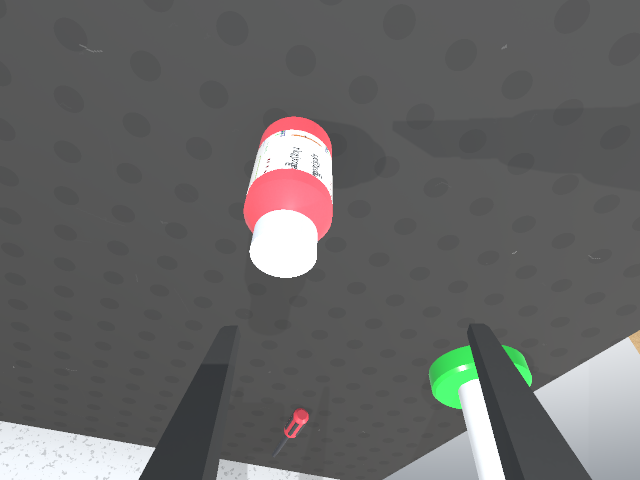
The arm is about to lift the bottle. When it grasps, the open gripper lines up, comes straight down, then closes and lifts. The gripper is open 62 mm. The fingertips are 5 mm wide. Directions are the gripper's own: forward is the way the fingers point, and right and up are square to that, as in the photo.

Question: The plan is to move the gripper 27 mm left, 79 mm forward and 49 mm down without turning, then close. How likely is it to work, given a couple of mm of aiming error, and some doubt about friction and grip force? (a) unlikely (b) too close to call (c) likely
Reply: a

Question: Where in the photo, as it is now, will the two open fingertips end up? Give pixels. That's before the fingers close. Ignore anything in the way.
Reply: (229, 256) and (353, 254)

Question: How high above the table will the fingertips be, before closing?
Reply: 61 mm

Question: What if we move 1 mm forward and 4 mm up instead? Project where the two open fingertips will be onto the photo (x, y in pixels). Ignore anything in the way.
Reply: (237, 315) and (470, 313)

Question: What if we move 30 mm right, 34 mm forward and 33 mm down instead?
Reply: (343, 306) and (506, 304)
